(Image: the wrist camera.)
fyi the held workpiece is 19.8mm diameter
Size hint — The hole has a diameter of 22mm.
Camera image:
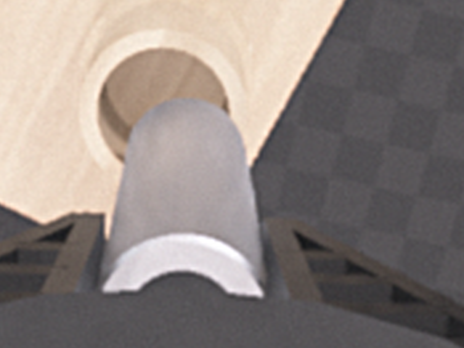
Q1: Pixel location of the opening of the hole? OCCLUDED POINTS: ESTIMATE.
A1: (163, 113)

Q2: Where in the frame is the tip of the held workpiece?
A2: (186, 157)

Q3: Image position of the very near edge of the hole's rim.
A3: (168, 47)

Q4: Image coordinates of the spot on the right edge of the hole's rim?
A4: (230, 120)

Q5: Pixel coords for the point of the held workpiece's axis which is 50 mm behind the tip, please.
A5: (184, 238)

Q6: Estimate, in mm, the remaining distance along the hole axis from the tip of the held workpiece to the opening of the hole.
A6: Hard to tell from nearly end-on: roughly 0 to 7 mm. A side view would settle it.

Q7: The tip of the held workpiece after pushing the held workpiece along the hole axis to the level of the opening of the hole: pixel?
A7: (186, 153)

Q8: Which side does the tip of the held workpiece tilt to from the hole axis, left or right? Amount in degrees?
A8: 0 degrees

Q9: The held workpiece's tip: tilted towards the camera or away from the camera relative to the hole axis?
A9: Away

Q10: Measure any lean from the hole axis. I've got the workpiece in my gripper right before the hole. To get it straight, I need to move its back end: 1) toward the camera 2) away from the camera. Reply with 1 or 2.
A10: 2

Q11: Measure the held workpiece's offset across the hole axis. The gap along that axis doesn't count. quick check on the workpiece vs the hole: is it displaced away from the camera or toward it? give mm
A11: away from the camera, 6 mm

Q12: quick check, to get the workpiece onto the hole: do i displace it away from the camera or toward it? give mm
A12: toward the camera, 6 mm
